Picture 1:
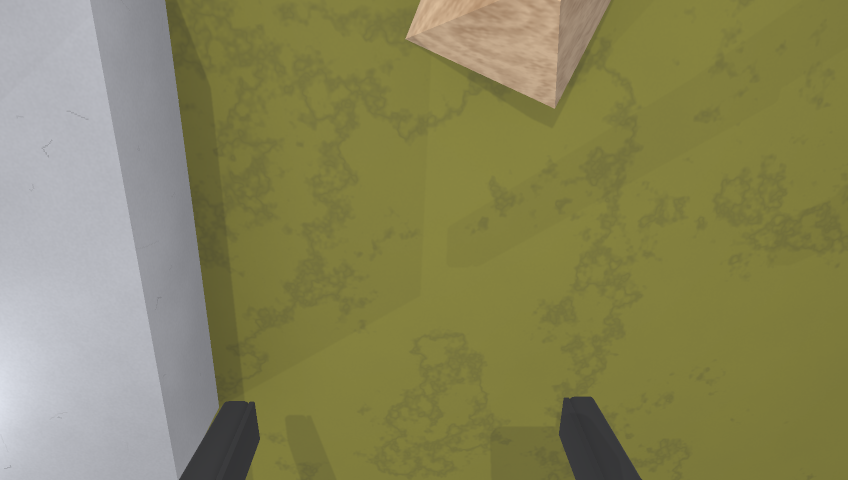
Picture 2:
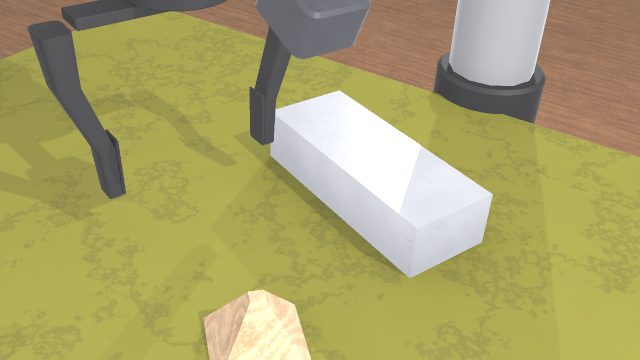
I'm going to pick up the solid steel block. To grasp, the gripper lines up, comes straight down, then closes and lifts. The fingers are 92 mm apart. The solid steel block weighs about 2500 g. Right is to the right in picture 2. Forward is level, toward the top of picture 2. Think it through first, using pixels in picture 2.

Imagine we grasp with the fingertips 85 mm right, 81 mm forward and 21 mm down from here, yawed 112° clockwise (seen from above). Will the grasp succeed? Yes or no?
Open fingertips: [313, 99] and [347, 163]
Their height above the table: 11 mm
Way in: a finger hits the solid steel block at [339, 134].
Answer: No
